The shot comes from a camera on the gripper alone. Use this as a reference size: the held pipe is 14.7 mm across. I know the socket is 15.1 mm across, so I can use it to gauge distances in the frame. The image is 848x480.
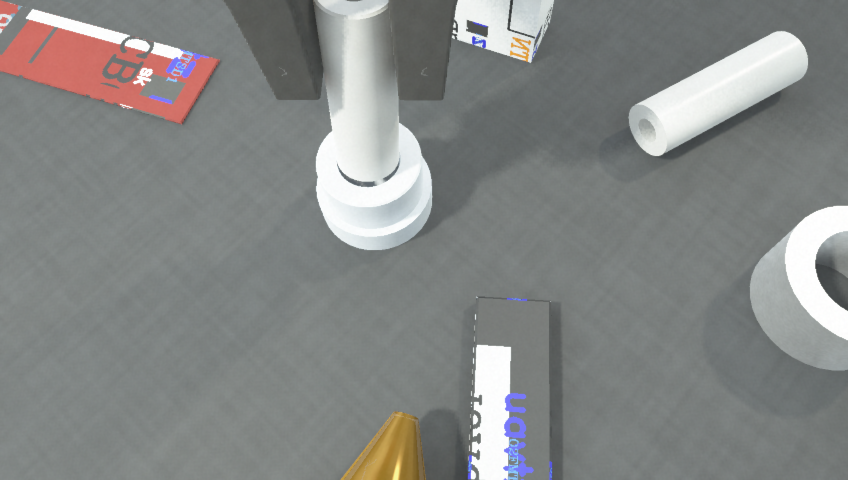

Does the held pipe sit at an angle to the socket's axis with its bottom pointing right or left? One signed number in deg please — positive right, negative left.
-5

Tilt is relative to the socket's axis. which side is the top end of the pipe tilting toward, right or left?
right

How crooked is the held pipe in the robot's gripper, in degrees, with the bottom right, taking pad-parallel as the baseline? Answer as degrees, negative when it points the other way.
-3

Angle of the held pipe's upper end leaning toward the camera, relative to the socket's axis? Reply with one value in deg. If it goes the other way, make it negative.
-5

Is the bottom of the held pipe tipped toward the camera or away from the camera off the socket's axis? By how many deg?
toward, 5°

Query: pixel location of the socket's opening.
(368, 159)

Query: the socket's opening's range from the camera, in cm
15.6 cm

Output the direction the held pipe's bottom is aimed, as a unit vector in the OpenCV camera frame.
[-0.02, 0.51, 0.86]

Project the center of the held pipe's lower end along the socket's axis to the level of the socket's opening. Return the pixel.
(368, 158)

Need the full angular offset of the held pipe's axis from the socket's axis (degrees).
7°
